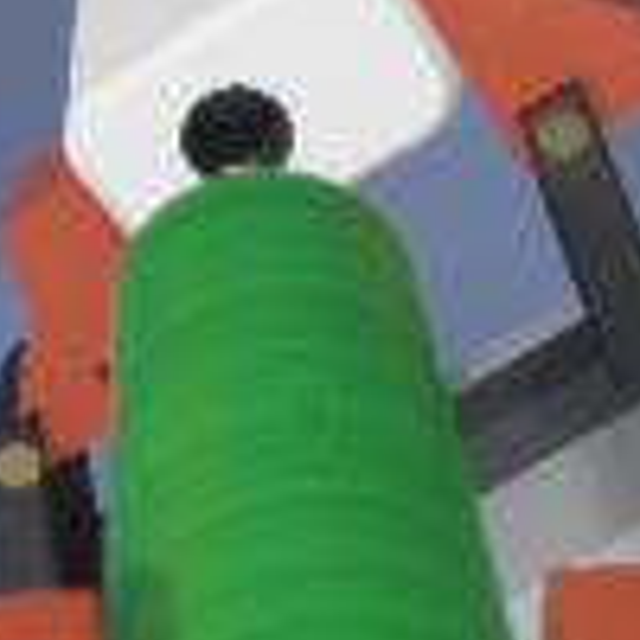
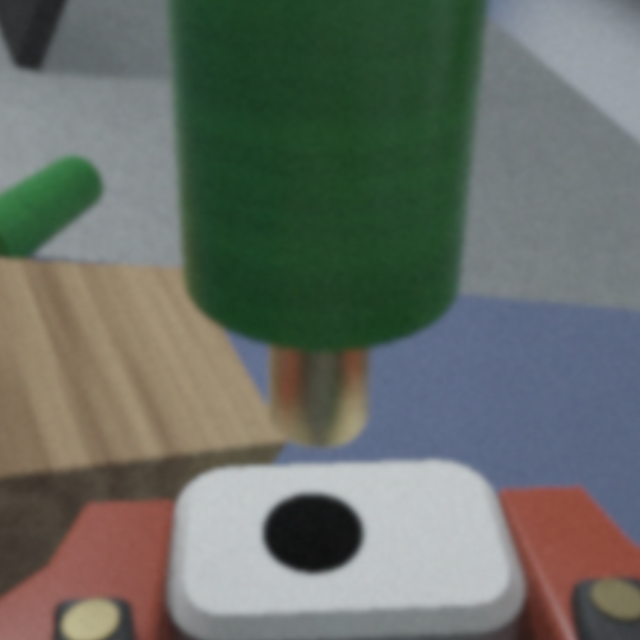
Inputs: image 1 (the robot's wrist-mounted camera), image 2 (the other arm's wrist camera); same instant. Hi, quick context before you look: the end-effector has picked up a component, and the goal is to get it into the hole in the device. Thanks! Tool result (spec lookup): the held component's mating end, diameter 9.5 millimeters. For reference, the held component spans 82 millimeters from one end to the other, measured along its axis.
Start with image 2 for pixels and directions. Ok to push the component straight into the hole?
Yes. It's lined up and straight, so guide it straight in.
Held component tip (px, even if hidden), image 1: x=250, y=212
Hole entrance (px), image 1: x=237, y=138
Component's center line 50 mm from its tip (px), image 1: x=300, y=588
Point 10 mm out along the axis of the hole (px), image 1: x=243, y=184
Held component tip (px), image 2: x=318, y=414
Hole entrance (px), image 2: x=313, y=530
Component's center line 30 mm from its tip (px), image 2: x=324, y=119
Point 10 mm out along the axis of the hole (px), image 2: x=314, y=458
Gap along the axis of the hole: 15.7 mm
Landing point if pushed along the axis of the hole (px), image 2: x=316, y=531
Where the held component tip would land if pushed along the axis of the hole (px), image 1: x=241, y=137
